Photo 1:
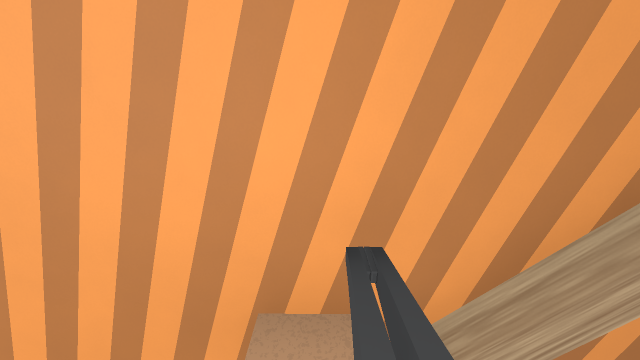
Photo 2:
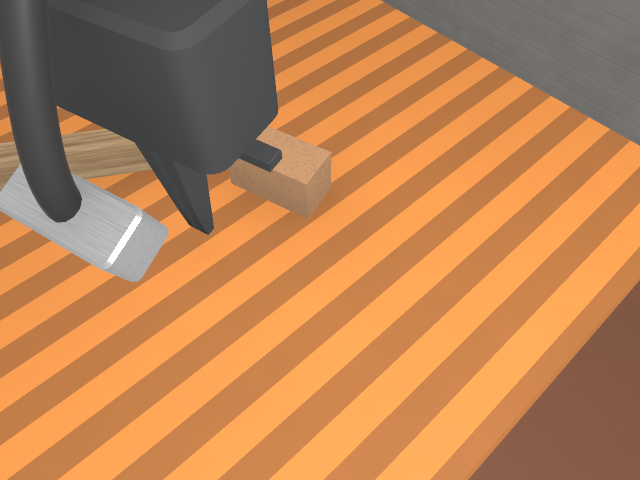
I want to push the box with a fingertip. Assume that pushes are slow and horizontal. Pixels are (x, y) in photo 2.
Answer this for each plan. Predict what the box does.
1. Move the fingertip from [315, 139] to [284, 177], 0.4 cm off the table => It slides along with almost no turn.
